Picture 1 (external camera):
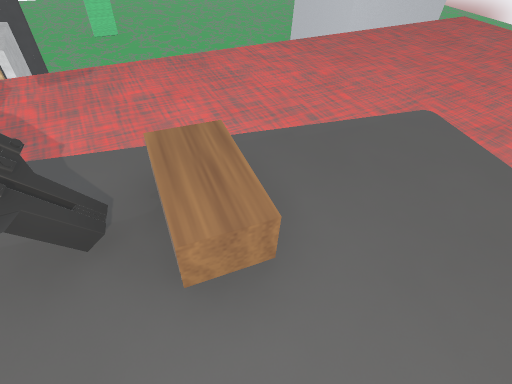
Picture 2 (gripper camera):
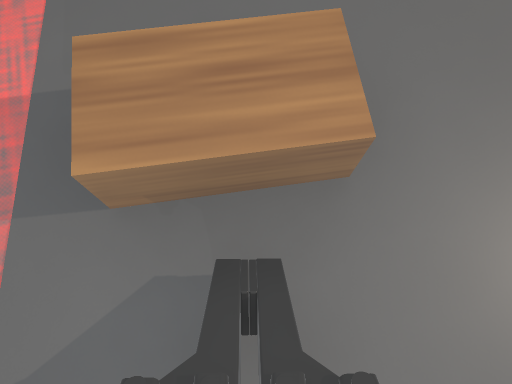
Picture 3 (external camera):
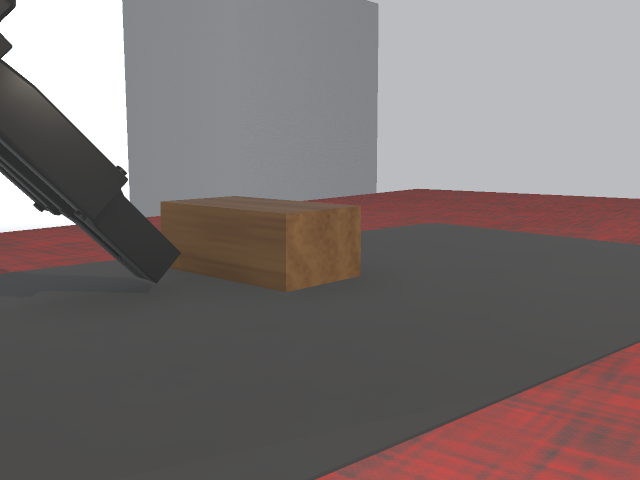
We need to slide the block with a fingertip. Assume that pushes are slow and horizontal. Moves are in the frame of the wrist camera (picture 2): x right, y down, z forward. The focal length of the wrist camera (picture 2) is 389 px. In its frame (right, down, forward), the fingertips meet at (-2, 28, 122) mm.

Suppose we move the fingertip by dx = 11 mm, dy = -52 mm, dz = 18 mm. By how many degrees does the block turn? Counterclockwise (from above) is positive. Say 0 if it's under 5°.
24

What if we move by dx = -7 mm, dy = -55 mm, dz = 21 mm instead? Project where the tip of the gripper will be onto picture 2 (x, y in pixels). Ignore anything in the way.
(232, 117)

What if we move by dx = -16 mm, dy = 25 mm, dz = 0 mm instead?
(196, 359)

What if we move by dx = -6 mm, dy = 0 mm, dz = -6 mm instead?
(228, 284)

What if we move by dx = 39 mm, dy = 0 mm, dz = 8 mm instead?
(366, 274)
